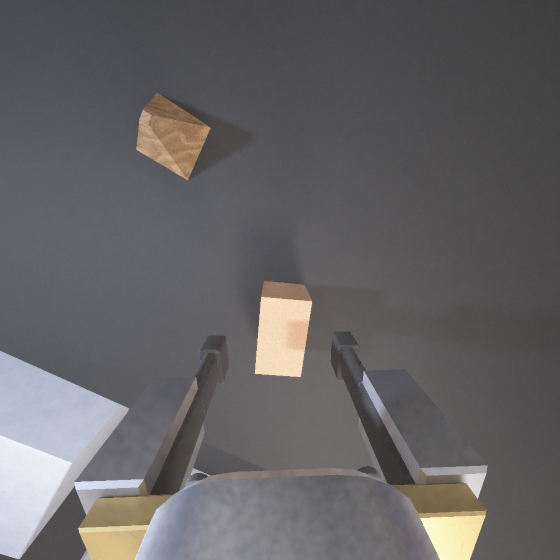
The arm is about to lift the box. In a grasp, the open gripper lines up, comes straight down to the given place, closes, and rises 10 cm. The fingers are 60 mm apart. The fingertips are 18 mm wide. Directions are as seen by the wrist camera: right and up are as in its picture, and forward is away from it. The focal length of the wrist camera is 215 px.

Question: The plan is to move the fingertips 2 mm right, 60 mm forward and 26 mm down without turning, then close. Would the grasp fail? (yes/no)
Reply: no
